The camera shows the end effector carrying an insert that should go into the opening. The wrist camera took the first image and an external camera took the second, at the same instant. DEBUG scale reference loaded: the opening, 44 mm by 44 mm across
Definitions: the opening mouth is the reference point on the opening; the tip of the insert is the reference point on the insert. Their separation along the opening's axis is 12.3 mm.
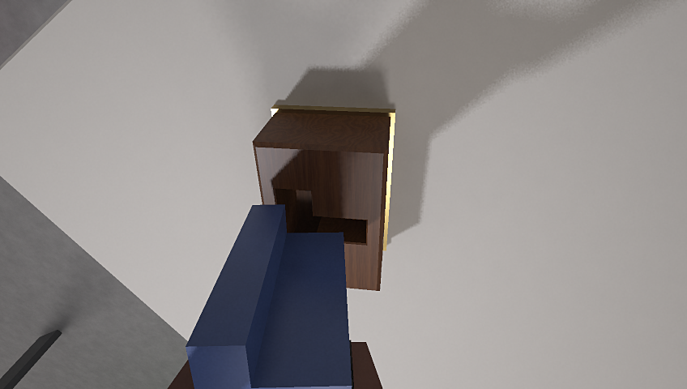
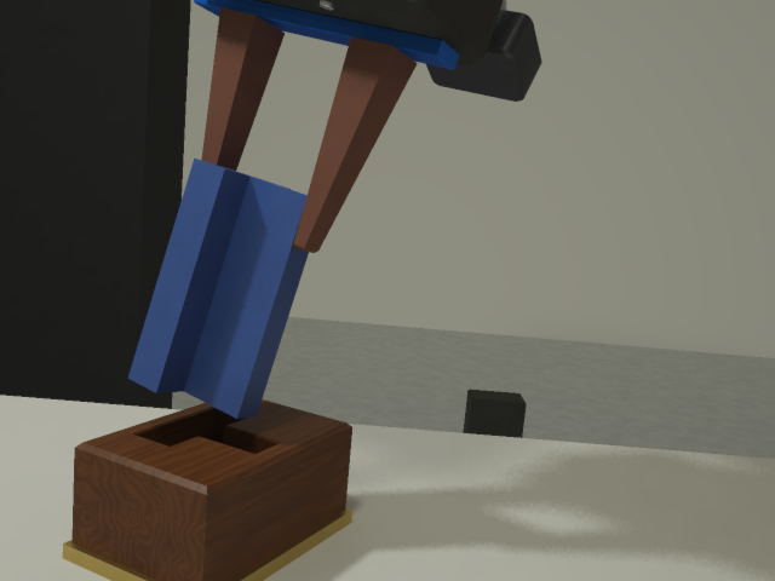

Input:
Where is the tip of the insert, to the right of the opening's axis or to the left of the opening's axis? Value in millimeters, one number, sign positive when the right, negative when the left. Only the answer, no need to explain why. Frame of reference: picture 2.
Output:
-6.3

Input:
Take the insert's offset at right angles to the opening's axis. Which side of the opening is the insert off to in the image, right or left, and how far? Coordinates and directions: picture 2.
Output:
Left, 6.3 mm

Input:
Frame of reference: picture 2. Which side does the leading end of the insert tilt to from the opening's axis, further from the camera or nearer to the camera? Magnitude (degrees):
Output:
nearer, 2°

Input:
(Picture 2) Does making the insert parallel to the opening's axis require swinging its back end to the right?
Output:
no

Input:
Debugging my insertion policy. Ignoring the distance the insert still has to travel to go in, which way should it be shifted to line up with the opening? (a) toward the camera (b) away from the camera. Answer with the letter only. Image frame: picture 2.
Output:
a

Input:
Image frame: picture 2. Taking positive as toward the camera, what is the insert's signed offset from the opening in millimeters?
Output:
-5.5 mm
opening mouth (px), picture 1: (322, 229)
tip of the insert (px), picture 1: (300, 243)
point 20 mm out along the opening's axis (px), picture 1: (314, 256)
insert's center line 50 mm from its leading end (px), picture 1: (288, 316)
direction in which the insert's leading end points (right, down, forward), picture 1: [-0.03, -0.39, 0.92]
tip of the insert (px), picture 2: (205, 396)
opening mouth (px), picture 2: (220, 433)
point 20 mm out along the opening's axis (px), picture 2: (223, 381)
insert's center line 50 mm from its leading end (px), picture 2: (244, 271)
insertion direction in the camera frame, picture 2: [-0.09, 0.98, 0.18]
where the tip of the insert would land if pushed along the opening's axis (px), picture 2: (203, 427)
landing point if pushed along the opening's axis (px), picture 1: (305, 227)
